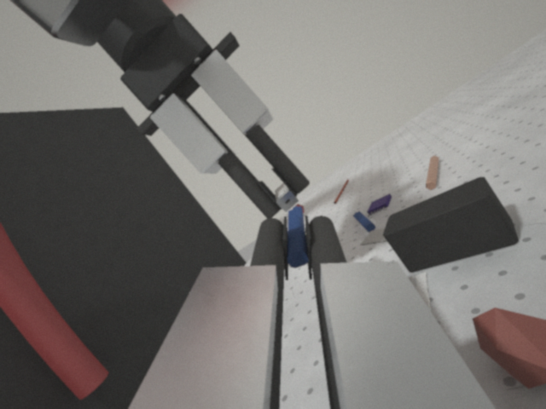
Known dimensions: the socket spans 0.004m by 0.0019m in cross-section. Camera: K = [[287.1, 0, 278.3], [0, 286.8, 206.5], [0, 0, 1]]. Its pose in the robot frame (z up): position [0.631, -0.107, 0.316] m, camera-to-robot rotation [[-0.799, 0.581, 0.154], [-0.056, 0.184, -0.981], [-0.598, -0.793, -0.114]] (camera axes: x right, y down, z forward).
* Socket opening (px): (287, 201)
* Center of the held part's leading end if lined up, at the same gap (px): (288, 205)
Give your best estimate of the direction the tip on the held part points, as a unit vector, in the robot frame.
[-0.09, -0.99, 0.14]
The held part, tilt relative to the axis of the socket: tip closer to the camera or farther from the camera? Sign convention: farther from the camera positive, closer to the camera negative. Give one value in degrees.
-3
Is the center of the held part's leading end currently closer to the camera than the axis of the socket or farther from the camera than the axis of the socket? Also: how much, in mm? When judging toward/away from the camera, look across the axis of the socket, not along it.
2.5 mm farther
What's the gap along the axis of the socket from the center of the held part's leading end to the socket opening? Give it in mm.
Can't tell exactly when looking along the axis: probably 0 to 19 mm. A side view would settle it.
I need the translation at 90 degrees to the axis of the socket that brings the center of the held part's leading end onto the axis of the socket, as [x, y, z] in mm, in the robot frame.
[2.6, 0.5, 3.4]
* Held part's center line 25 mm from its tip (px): (296, 223)
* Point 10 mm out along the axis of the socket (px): (288, 205)
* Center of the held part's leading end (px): (295, 207)
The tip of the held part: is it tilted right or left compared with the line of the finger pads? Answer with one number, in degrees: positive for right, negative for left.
0
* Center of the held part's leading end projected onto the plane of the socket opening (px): (293, 203)
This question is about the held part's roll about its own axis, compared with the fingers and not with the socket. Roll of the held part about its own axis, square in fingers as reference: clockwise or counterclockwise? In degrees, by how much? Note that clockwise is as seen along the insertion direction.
Can't tell exactly from this view: probably between 1° clockwise and 43° counterclockwise. A closer look or another angle would help.
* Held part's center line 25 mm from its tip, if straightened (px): (300, 219)
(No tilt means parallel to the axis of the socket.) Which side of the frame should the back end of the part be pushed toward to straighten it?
Right
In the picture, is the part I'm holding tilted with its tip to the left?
No
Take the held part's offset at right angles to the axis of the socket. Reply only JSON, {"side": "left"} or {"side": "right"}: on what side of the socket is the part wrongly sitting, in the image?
{"side": "right"}
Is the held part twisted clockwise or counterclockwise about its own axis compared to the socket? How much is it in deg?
Can't tell exactly from this view: somewhere between 38° clockwise and 6° counterclockwise. A closer look or another angle would help.
